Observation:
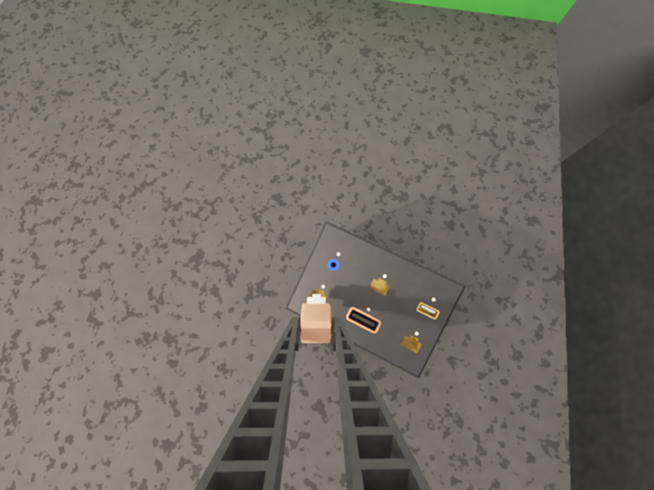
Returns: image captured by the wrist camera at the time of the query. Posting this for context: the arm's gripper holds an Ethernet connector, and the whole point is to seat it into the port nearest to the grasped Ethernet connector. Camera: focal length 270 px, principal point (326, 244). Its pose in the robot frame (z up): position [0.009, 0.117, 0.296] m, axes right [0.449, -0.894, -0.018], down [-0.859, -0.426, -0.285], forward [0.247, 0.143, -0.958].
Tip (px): (316, 301)
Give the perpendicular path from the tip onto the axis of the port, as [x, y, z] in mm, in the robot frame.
[-0.7, 1.5, -0.2]
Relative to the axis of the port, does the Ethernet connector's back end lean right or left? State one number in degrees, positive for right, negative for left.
10
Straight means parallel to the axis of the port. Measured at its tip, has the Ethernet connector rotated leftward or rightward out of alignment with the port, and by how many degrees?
Leftward, 10°
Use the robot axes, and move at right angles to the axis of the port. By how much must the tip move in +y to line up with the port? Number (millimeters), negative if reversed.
1.5
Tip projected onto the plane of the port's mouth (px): (320, 297)
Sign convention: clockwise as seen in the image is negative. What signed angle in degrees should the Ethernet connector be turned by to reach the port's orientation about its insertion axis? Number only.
-23
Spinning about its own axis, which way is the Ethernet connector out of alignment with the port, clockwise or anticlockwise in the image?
It's out anticlockwise.
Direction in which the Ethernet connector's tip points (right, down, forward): [-0.03, -0.28, 0.96]
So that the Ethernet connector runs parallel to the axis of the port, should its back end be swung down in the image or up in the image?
Up
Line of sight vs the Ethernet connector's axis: 28°
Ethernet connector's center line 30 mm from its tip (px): (316, 327)
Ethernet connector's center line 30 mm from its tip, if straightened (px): (305, 312)
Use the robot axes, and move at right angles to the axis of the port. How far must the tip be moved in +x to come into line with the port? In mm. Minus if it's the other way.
-0.7
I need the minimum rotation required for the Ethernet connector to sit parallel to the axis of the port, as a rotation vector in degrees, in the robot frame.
[-16, 11, -5]
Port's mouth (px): (318, 297)
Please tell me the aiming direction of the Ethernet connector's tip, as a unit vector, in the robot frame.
[0.47, 0.28, -0.84]
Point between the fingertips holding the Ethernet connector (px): (316, 320)
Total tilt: 20°
